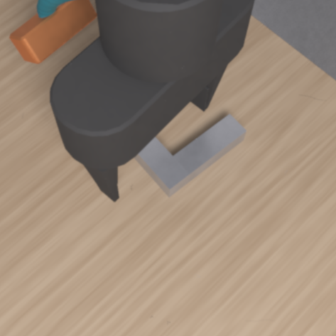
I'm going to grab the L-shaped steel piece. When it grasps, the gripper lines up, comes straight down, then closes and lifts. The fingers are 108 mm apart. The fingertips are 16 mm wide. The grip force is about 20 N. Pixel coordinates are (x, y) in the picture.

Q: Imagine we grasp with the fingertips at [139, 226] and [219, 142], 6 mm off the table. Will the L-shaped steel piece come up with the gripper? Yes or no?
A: No
